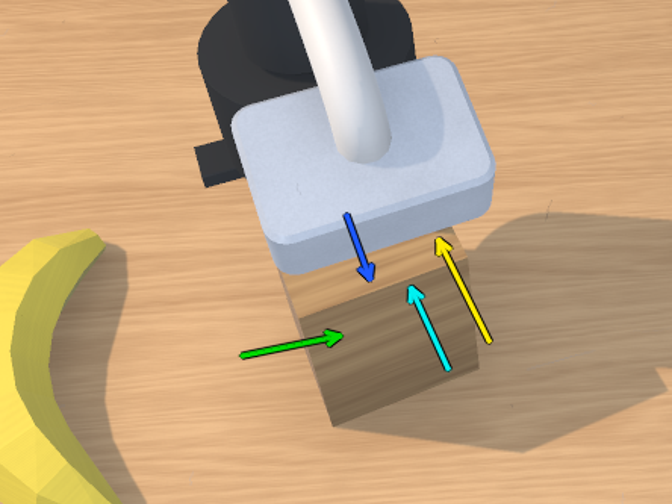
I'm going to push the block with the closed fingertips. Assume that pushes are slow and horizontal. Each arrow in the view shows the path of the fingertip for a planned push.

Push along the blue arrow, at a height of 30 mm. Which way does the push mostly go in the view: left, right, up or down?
down

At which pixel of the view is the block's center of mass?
(374, 292)

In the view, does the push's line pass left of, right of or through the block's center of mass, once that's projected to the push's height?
Through it

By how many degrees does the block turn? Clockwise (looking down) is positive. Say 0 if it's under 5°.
0
